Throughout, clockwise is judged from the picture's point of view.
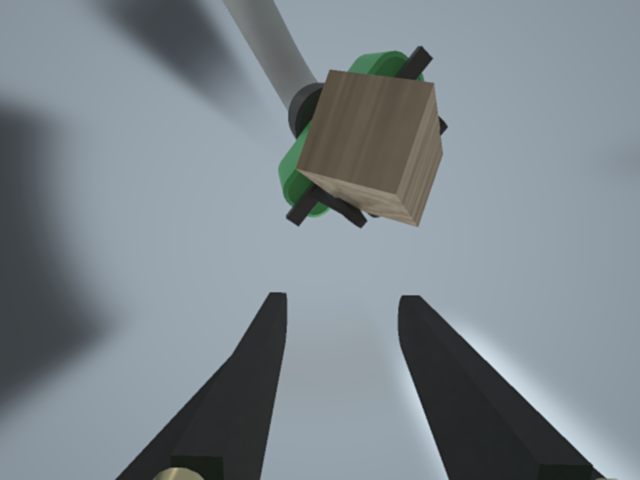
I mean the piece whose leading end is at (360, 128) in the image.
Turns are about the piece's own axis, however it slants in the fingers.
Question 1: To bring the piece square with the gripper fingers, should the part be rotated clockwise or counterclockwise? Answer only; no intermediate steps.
Clockwise
